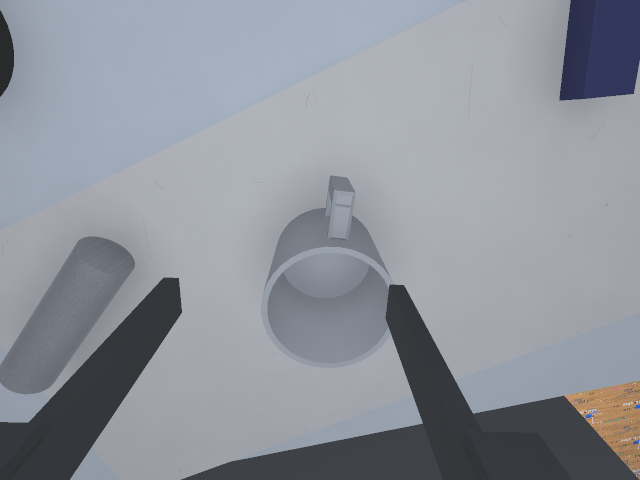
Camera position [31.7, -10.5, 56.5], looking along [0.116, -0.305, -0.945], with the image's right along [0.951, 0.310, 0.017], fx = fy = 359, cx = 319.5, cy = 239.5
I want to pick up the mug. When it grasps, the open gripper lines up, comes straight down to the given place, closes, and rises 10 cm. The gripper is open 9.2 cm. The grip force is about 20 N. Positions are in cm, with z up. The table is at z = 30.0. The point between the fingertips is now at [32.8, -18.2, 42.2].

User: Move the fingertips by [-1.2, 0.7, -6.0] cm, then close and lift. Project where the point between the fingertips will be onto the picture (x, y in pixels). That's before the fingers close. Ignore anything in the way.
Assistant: [277, 234]

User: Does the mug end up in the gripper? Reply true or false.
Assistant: false

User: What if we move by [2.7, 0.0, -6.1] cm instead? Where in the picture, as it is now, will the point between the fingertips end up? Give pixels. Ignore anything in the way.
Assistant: [334, 261]

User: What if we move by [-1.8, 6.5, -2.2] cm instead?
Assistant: [290, 139]

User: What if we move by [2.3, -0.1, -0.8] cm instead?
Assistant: [333, 304]
